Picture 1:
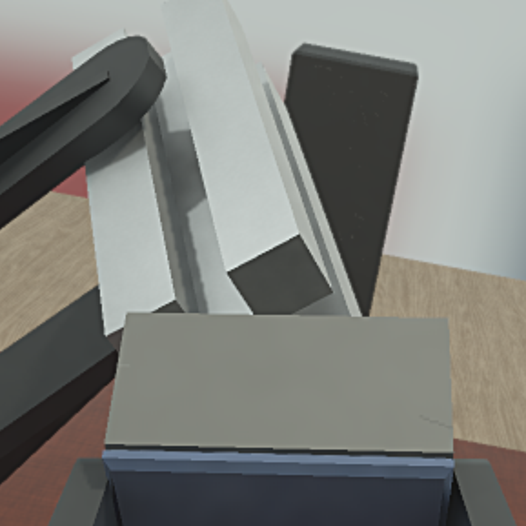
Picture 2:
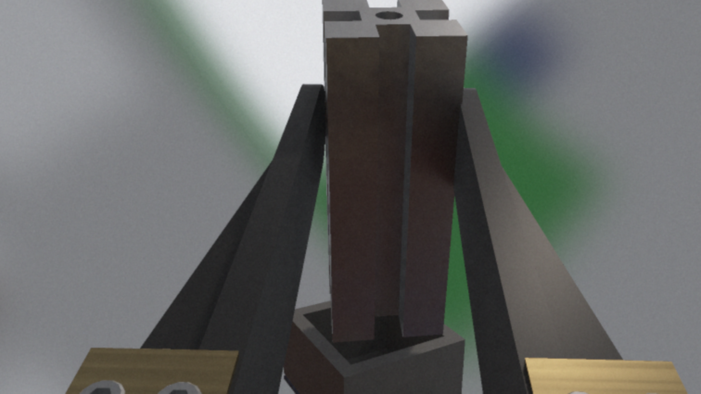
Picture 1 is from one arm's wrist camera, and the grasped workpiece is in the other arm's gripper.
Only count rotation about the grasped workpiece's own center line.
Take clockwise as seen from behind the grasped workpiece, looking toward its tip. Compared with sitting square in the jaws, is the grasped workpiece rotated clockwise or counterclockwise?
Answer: counterclockwise
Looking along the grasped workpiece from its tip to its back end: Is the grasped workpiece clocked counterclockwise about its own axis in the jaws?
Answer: no
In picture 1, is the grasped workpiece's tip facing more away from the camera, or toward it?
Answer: toward
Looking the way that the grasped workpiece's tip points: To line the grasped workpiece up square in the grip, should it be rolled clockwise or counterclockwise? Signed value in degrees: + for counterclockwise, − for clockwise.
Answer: -8
